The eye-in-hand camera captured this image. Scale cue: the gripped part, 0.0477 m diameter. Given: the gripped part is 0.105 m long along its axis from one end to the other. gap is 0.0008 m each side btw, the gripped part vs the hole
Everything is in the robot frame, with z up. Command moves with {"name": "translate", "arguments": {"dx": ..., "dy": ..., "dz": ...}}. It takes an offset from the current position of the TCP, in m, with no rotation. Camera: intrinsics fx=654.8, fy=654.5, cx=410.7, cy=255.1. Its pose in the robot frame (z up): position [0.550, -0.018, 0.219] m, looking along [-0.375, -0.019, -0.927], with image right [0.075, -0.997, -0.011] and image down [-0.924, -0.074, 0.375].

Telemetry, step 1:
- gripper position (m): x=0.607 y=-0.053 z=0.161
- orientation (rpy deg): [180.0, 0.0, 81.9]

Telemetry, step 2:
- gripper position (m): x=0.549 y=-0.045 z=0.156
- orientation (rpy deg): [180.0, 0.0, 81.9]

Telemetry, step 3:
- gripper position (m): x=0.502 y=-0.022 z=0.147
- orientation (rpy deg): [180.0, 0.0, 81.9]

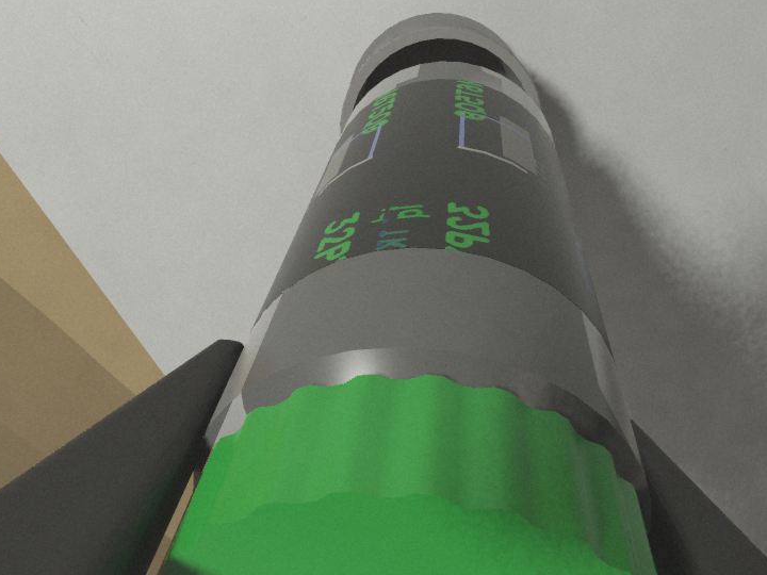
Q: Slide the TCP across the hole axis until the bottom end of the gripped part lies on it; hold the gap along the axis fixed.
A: {"name": "translate", "arguments": {"dx": 0.000, "dy": 0.000, "dz": 0.000}}
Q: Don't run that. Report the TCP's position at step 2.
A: x=0.549 y=-0.045 z=0.156
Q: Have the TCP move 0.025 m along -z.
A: {"name": "translate", "arguments": {"dx": 0.000, "dy": 0.000, "dz": -0.025}}
